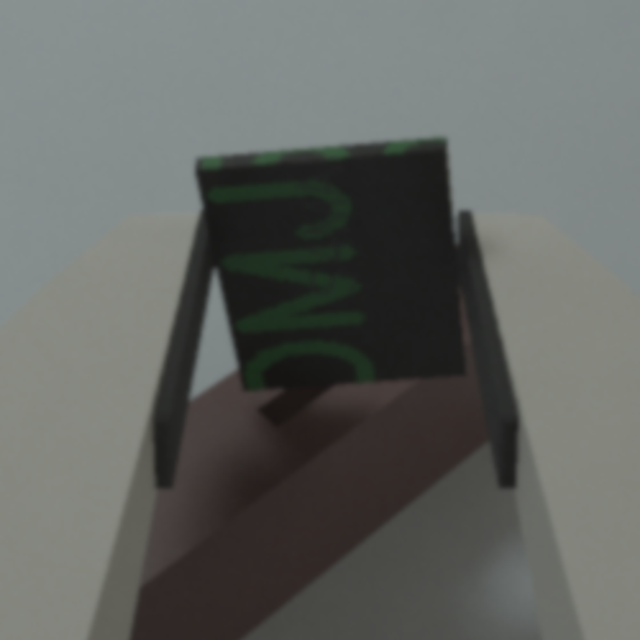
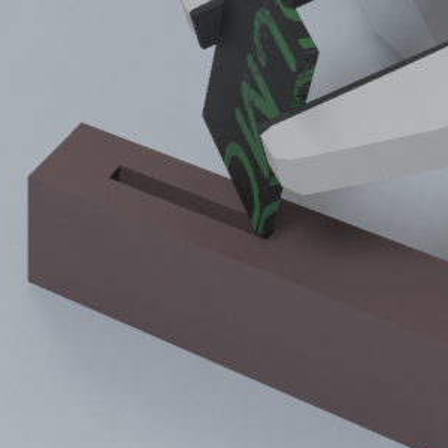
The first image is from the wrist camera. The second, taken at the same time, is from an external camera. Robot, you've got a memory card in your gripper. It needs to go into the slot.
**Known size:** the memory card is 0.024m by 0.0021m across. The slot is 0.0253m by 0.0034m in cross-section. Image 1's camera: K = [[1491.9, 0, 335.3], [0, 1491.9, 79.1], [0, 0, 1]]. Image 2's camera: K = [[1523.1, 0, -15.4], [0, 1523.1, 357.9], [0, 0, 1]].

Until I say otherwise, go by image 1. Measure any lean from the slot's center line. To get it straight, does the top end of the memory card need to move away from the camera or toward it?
Away

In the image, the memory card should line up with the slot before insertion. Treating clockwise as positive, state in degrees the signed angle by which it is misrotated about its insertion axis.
+43°

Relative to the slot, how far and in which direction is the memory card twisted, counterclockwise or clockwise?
It's twisted 43° clockwise.

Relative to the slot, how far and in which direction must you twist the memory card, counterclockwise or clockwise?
Twist it 43° counterclockwise.

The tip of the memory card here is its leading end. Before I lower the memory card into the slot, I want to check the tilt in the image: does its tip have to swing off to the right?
No

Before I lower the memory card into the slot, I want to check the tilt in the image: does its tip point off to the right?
Yes

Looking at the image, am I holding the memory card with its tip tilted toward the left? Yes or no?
No

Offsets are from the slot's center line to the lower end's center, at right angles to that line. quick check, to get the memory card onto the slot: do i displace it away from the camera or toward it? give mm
away from the camera, 6.2 mm

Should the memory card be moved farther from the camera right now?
Yes

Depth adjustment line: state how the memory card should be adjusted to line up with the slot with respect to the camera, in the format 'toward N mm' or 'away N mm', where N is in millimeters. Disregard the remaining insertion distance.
away 6.2 mm
